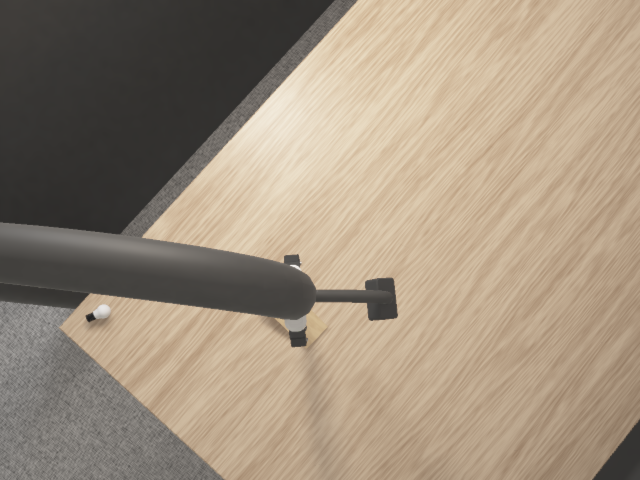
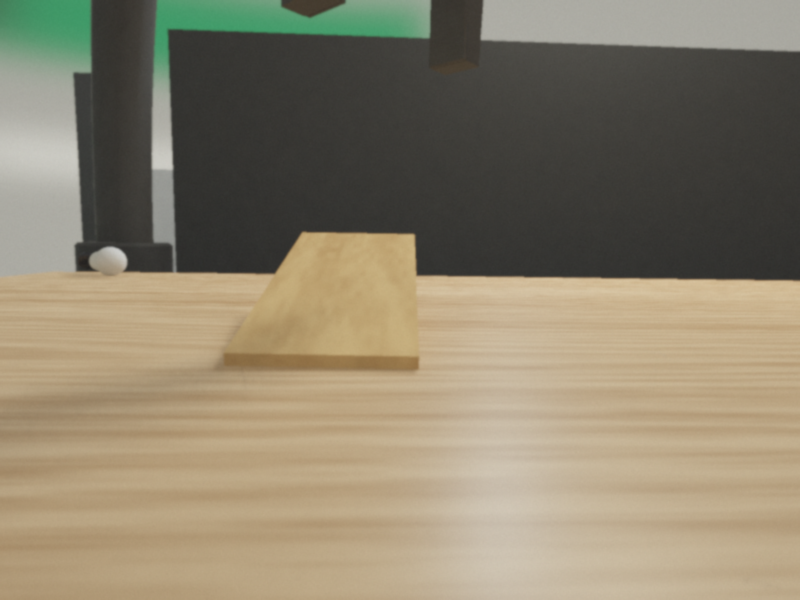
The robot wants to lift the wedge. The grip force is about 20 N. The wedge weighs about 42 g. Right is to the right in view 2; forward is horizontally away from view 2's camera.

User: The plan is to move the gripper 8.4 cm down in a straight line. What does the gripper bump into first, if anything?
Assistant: The wedge
